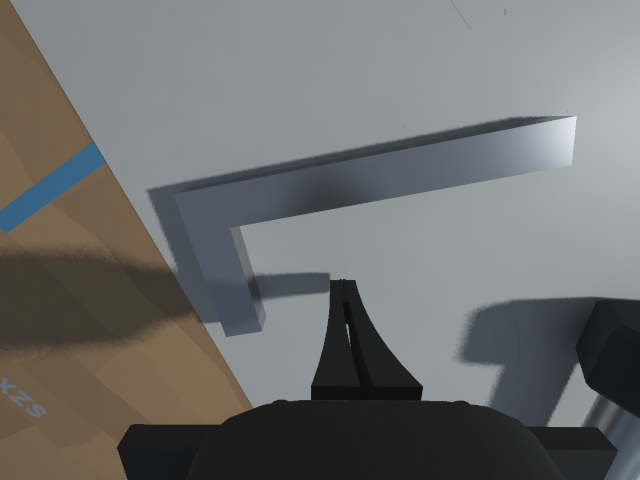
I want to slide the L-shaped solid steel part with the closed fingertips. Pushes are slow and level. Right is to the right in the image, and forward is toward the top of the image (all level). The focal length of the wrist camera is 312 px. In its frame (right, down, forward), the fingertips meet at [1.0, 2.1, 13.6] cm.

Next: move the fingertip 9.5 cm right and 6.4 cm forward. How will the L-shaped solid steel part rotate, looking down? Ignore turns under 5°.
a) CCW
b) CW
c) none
c

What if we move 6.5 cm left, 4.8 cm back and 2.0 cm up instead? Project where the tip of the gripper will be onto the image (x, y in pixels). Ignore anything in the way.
[192, 408]

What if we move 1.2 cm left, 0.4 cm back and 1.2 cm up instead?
[313, 313]

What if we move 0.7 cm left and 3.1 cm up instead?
[326, 334]
